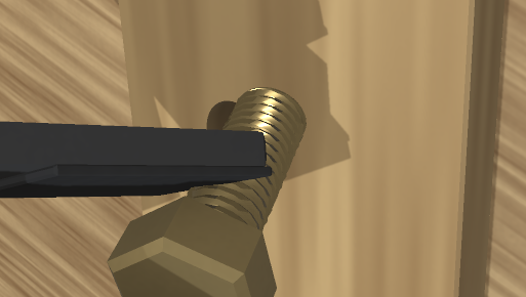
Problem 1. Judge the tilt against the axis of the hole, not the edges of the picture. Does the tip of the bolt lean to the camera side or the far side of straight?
It leans to the far side, by 8°.

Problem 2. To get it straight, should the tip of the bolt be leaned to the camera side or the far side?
Lean it 8° to the camera side.

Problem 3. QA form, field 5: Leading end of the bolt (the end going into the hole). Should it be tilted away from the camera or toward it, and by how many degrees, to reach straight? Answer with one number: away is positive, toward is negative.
-8°

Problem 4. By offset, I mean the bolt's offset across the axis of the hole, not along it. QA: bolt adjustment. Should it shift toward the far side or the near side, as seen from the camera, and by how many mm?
Far side, 11.4 mm

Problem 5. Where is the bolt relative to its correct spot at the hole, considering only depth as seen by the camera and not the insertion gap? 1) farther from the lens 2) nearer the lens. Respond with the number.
2

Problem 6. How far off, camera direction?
11.4 mm too close to the camera.

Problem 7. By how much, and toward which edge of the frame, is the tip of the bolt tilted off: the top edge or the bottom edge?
24° toward the top edge

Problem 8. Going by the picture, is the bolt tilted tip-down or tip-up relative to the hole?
tip-up

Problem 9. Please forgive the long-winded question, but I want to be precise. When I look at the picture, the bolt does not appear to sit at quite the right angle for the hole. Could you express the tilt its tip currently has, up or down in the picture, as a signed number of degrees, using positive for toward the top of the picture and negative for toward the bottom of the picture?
+24°
